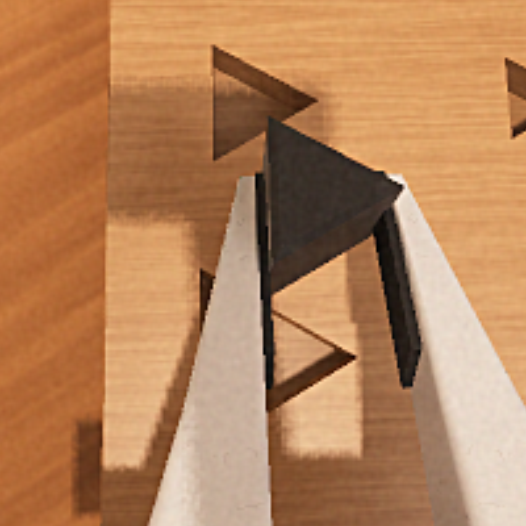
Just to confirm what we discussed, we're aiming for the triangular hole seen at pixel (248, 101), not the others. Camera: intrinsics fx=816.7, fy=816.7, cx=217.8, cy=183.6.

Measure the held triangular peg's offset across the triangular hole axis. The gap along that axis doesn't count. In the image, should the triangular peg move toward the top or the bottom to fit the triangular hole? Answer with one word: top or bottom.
top

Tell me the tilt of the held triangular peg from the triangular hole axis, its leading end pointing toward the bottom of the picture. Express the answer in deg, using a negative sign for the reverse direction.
+5

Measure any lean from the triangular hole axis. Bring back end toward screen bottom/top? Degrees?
Toward screen bottom, 5°

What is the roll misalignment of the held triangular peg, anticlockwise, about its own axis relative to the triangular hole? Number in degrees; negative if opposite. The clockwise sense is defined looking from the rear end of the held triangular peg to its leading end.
0

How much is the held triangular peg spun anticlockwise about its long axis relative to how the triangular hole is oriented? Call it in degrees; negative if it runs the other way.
0

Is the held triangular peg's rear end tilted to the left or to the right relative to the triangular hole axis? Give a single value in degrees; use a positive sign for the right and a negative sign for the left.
0
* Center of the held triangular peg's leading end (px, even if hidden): (298, 239)
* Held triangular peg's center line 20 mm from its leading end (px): (307, 209)
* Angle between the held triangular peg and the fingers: 61°
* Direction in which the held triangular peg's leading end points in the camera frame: [0.02, 0.29, 0.96]
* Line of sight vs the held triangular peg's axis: 14°
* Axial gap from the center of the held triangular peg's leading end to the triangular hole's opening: 20.5 mm
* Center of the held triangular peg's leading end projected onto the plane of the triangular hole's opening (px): (290, 252)
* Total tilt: 5°
